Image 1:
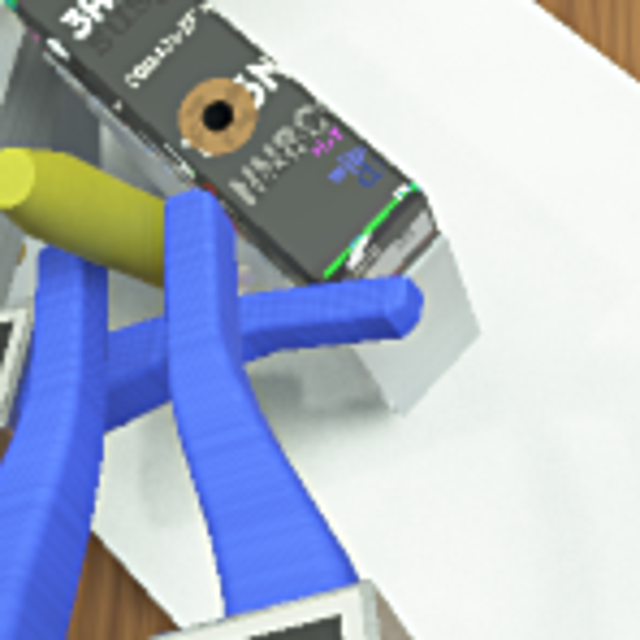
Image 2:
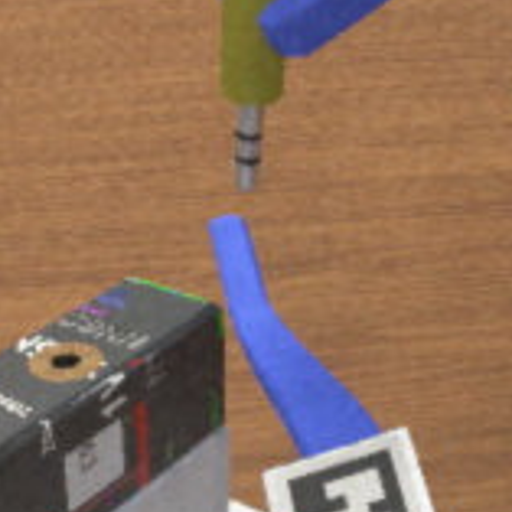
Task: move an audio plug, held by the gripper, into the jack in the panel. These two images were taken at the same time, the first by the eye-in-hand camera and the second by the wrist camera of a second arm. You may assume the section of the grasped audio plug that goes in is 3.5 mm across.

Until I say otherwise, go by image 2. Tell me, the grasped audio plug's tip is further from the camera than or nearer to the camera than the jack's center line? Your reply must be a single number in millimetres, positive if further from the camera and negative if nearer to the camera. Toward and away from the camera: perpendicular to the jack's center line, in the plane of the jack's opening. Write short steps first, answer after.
Image 2: leading end at (245, 185), jack at (65, 361)
Image 1: leading end at (239, 280), jack at (217, 116)
Let g be the gap along the axis, d the offset away from image 2's camera, and s the offset to the right in image 2
s ≈ 24.9 mm
In image 2 it looks 20.0 mm out along the axis: 0.86 g + 0.5 d - 0.05 s = 20.0
In image 1 it looks -7.7 mm across the axis (right is positive): 0.8 d - 0.6 s = -7.7
Solving: g = 19.4 mm, d = 9.0 mm
So: 9.0
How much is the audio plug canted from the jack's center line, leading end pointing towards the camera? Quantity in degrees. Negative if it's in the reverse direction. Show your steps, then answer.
If it were straight, the audio plug would be seen about 69° from end-on
It's seen about 57° from end-on
Its tail end leans 69 - 57 = 12° nearer to the camera, so its leading end points further from the camera
So: -12
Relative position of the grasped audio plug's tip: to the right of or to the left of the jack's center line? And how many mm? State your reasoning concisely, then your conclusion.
Leading end at (245, 185), jack at (65, 361)
Gap along the axis ≈ 19.5 mm
Pushed straight in, it lands at (248, 318)
Its miss has a component of 185.1 px to the right
Scale that way ≈ 7.44 px/mm
Offset = 185.1 / 7.44 = 24.9 mm
So: Right, 24.9 mm
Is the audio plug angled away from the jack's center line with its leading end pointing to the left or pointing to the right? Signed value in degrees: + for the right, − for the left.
-3
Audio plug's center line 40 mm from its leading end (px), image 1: (49, 195)
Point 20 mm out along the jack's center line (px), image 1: (180, 58)
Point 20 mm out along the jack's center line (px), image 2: (51, 221)
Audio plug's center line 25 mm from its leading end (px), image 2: (254, 8)
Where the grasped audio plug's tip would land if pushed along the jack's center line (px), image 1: (273, 319)
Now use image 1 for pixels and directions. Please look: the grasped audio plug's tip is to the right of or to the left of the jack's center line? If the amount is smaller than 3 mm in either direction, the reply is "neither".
Right
